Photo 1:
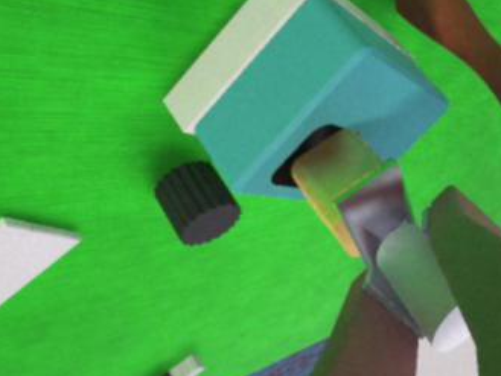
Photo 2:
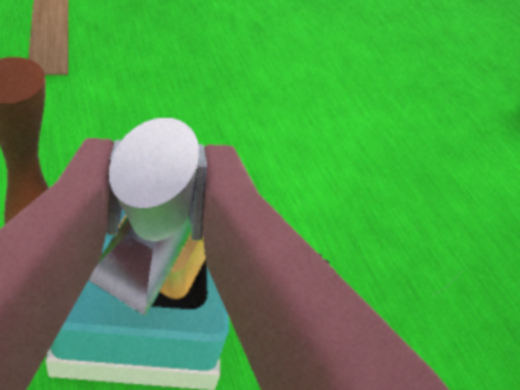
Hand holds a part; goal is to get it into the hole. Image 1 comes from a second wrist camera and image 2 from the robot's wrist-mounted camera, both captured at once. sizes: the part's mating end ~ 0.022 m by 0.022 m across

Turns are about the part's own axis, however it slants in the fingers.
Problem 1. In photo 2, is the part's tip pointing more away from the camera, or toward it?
away

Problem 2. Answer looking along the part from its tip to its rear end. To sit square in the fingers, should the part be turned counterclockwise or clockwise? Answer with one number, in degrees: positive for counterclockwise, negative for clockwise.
-28
